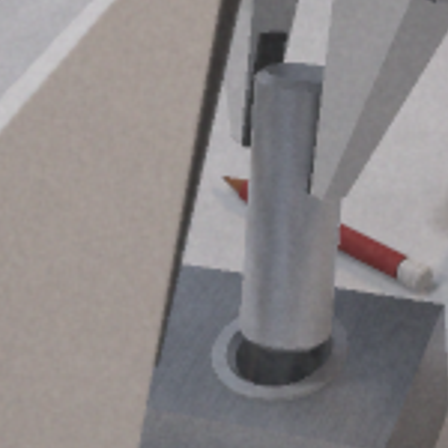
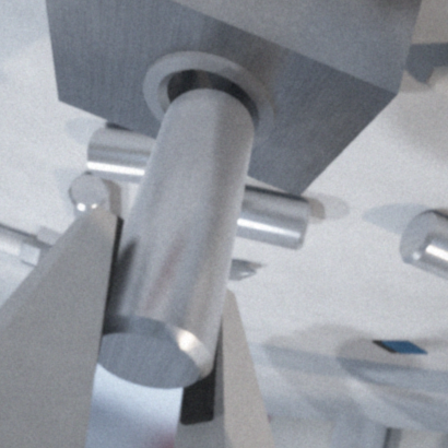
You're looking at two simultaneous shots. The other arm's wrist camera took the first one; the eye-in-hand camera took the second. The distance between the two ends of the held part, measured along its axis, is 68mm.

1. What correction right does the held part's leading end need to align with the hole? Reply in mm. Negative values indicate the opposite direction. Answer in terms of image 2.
-2.1

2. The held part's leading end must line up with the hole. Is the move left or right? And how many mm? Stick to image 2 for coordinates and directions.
Left, 2.1 mm

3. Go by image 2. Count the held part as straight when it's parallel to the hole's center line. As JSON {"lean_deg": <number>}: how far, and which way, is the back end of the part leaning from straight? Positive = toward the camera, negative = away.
{"lean_deg": 21}

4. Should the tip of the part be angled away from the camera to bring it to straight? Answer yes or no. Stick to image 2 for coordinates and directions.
no
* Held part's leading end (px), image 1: [285, 336]
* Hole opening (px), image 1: [279, 347]
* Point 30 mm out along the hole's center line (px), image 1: [263, 257]
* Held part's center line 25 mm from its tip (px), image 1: [291, 243]
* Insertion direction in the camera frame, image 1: [0.05, 0.81, 0.59]
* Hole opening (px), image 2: [207, 109]
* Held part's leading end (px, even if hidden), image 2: [209, 126]
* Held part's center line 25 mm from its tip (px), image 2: [191, 192]
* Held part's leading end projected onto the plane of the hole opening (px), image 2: [214, 112]
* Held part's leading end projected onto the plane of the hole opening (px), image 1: [287, 348]

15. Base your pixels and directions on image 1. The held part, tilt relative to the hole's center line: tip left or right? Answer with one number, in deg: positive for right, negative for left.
-12

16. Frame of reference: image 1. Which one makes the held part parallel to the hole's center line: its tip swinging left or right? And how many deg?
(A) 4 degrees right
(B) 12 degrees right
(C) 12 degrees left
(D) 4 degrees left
B

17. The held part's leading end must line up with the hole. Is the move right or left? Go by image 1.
Left

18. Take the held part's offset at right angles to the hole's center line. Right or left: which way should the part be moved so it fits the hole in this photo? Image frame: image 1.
left
